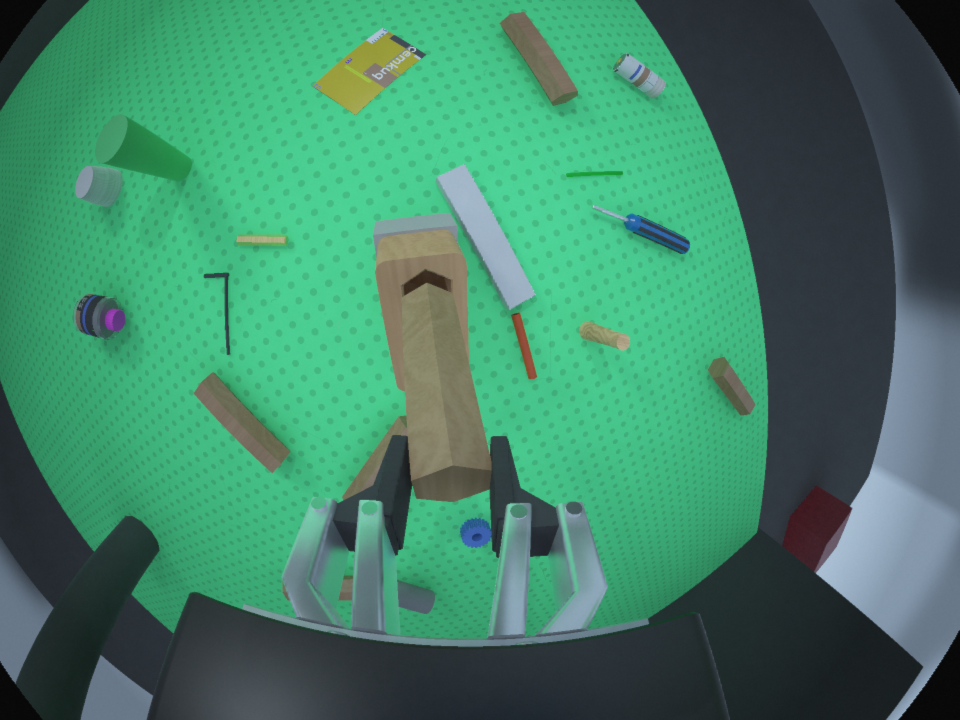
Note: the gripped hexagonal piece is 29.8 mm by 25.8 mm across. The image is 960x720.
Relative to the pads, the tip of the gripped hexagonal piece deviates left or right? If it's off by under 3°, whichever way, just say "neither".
Left
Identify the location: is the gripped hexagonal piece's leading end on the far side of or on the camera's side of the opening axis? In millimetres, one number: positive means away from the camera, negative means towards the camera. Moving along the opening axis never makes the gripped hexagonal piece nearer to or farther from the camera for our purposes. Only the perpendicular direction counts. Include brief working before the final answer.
Tip at (428, 307), opening at (428, 295)
Gap along the axis ≈ 15.2 mm
Pushed straight in, it lands at (425, 293)
Its miss has a component of 2.5 px towards the camera
Scale that way ≈ 1.59 px/mm
Offset = 2.5 / 1.59 = 1.6 mm
Final answer: -1.6
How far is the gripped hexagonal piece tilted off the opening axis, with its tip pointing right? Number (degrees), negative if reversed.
2
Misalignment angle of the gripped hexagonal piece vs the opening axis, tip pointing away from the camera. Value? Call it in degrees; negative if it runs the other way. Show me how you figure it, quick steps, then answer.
Tip at (428, 307)
50 mm back along its center line: (437, 380)
If it were straight, that would be at (440, 370)
The difference has a component of 9.1 px away from the camera
At about 1.85 px/mm, that's 9.1 / 1.85 = 4.9 mm
Its rear end leans asin(4.9 / 50) = 6° that way, so its tip points towards the camera
Final answer: -6
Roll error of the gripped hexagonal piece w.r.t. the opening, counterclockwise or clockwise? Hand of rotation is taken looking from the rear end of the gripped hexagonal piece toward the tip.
Clockwise
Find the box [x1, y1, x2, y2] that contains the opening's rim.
[403, 271, 452, 317]
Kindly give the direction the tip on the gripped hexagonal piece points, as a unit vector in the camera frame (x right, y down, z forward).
[-0.17, -0.71, 0.69]
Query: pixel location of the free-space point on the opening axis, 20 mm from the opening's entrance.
(431, 314)
